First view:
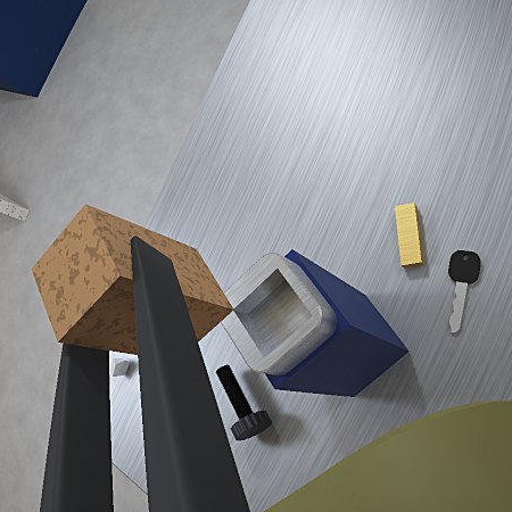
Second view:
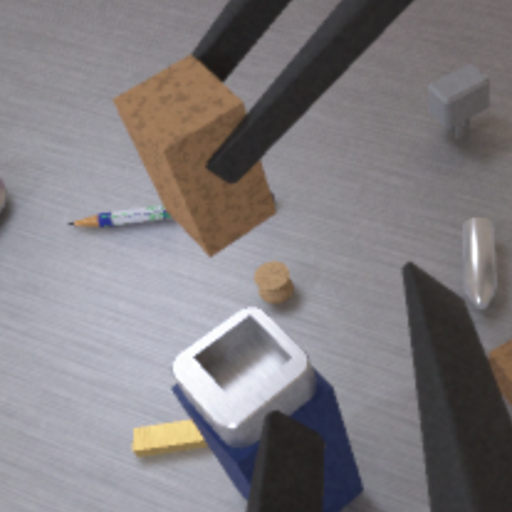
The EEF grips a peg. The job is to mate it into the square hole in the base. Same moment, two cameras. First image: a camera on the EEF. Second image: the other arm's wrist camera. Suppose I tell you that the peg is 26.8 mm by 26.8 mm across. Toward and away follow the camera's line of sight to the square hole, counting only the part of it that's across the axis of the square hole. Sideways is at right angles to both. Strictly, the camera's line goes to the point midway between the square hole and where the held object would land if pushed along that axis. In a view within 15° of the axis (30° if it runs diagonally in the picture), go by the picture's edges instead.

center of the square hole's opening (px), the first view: [271, 312]
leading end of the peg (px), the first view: [187, 304]
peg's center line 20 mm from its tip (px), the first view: [146, 293]
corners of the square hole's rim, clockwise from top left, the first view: [232, 309], [277, 268], [312, 315], [264, 358]
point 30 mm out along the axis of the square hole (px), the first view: [237, 300]
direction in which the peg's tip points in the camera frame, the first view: [0.65, 0.22, 0.73]
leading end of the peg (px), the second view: [221, 211]
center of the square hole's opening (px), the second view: [242, 357]
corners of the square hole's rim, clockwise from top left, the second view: [191, 356], [249, 314], [293, 357], [234, 403]
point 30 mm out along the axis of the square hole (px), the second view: [223, 317]
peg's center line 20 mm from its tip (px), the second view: [205, 171]
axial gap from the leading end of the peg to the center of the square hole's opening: 78.0 mm
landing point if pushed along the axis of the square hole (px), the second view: [269, 334]
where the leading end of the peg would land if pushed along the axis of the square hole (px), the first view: [289, 335]

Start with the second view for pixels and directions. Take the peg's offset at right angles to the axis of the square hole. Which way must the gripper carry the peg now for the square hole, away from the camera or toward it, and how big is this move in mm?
Toward the camera, 5.2 mm.

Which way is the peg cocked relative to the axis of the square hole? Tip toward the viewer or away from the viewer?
away

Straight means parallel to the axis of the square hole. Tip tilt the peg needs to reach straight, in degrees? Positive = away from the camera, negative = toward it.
-2°

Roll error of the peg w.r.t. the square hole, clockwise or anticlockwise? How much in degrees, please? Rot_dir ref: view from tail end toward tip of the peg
1 degree clockwise

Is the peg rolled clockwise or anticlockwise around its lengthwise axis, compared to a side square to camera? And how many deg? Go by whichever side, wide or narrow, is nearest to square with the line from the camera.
18 degrees anticlockwise

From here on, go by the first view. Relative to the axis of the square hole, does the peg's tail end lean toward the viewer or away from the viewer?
away
